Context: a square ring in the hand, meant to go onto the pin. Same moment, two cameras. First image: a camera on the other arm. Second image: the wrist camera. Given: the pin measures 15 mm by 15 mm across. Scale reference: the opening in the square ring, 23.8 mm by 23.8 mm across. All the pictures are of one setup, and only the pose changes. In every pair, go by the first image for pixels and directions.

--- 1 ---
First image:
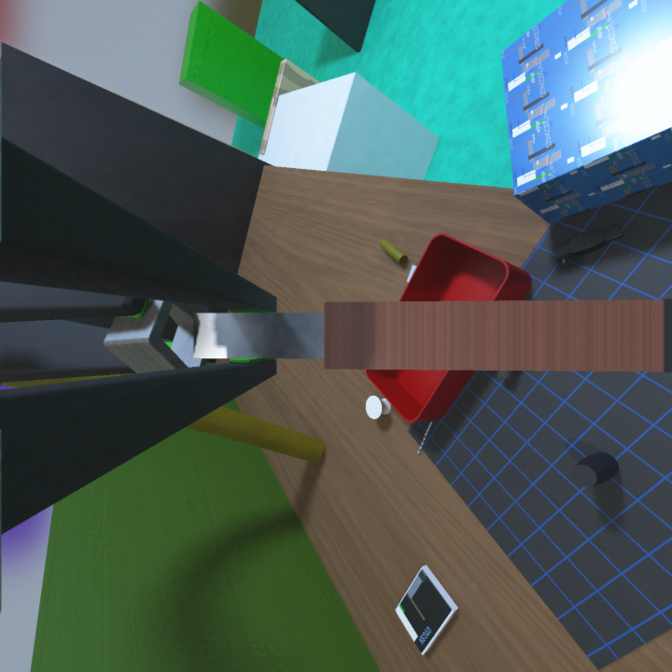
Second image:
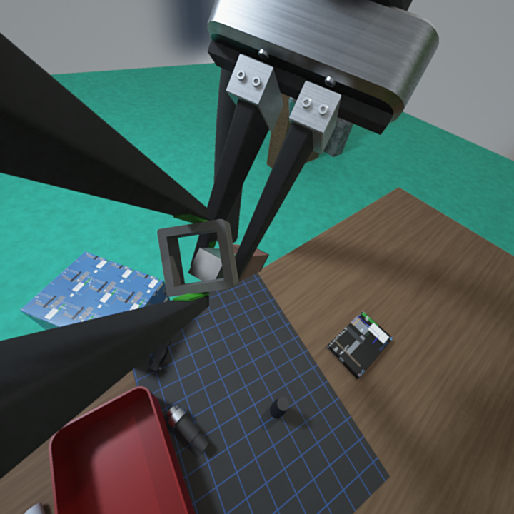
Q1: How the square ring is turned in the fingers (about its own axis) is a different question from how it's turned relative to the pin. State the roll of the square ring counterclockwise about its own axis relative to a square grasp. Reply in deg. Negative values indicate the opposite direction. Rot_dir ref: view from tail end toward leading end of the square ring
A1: 8.7
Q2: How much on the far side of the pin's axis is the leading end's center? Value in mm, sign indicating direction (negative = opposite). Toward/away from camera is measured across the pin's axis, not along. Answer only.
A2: -5
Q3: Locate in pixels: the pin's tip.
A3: x=204, y=335

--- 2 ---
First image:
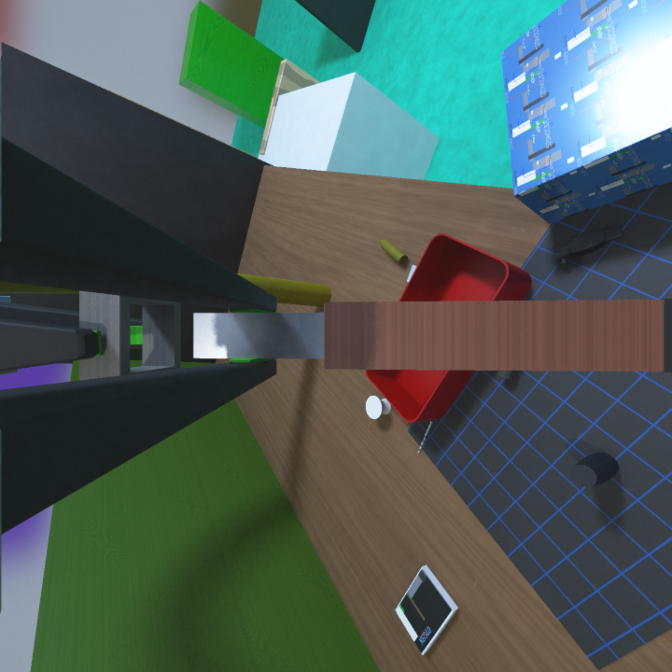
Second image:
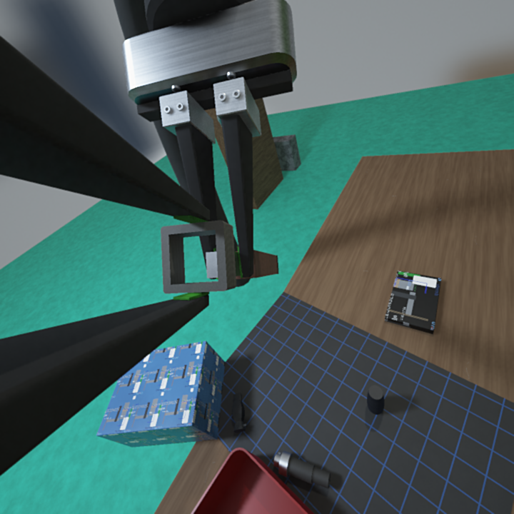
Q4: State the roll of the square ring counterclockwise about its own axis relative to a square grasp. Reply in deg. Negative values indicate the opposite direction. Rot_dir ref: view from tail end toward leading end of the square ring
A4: 4.4
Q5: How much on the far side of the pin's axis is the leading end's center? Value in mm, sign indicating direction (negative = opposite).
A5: -3
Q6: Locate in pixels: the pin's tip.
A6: x=204, y=335

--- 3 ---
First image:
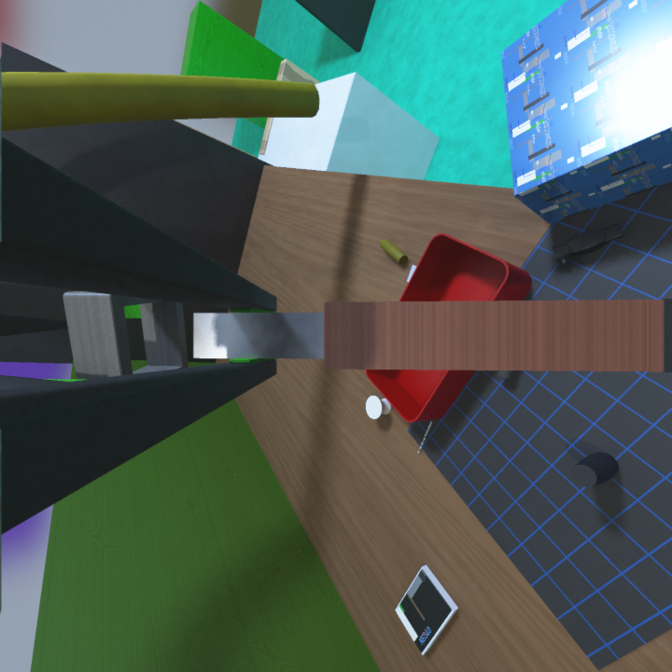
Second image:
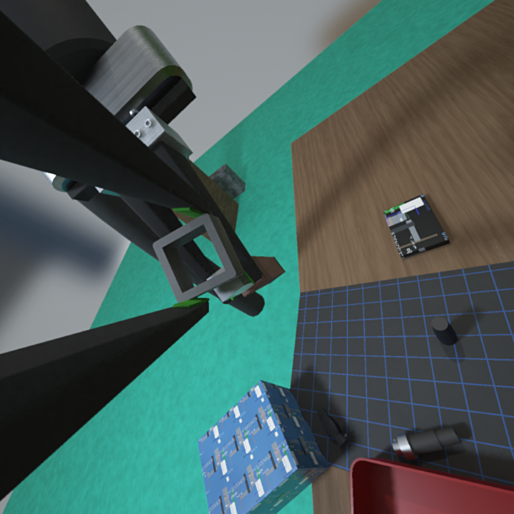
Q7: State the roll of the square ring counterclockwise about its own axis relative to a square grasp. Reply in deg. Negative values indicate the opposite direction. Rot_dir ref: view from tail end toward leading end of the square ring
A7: 26.7
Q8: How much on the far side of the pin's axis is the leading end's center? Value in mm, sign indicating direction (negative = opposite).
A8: -15
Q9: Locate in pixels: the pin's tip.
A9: x=204, y=335

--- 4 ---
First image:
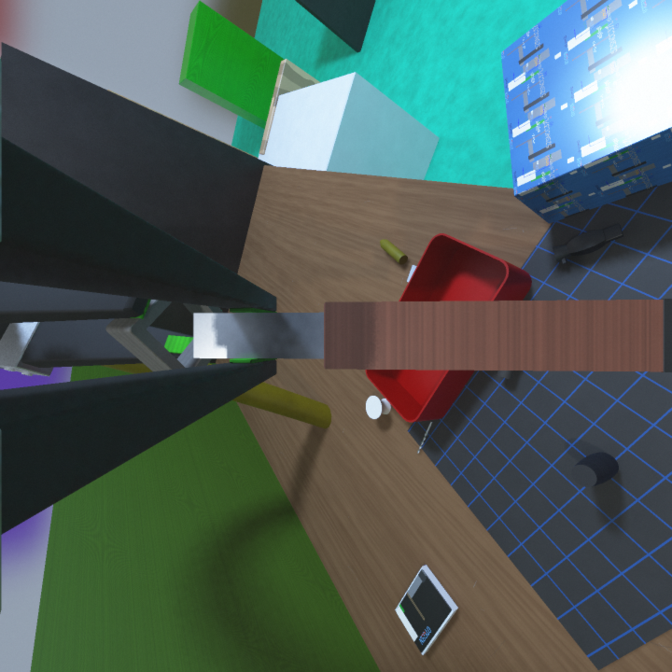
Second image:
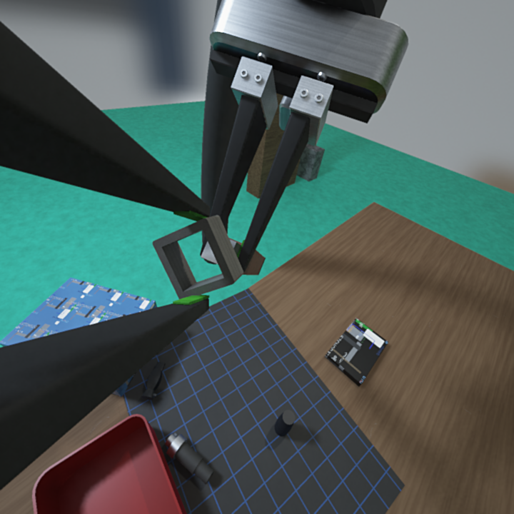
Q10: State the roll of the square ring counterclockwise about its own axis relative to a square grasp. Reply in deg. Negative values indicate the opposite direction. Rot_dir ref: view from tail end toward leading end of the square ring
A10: 19.1
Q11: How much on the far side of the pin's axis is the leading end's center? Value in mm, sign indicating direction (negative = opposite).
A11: 5
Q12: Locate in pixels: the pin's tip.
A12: x=204, y=335
